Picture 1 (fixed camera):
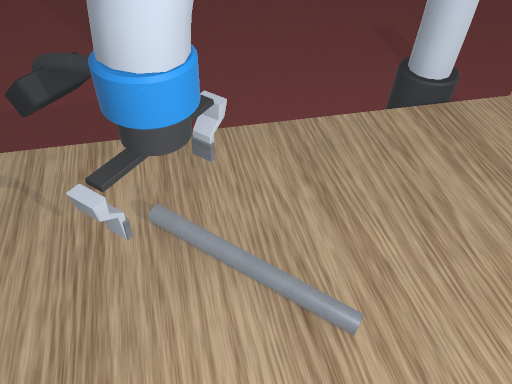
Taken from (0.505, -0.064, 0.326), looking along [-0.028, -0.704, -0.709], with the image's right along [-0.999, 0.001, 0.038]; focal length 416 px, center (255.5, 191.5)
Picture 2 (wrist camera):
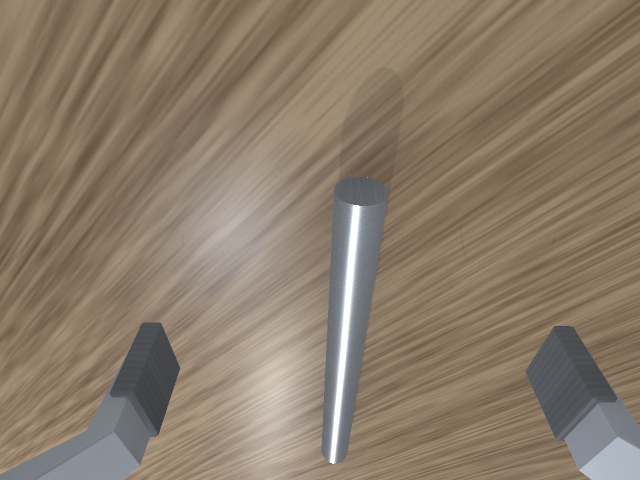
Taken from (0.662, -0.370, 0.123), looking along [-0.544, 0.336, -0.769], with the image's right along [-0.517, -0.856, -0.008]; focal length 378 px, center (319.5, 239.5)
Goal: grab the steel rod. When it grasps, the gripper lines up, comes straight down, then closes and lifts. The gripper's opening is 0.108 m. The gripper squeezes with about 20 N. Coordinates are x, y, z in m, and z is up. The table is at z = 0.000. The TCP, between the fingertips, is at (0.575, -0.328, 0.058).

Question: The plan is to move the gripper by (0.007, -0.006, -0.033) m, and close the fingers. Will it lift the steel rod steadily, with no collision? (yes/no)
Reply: no

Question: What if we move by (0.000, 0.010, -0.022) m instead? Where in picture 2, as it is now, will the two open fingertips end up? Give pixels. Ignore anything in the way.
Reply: (169, 302) and (478, 304)

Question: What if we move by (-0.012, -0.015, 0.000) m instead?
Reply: (236, 350) and (598, 354)

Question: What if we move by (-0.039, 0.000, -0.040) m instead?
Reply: (266, 312) and (515, 314)

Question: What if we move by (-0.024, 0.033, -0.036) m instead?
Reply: (182, 327) and (432, 330)

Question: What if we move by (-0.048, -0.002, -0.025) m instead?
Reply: (279, 352) and (541, 354)
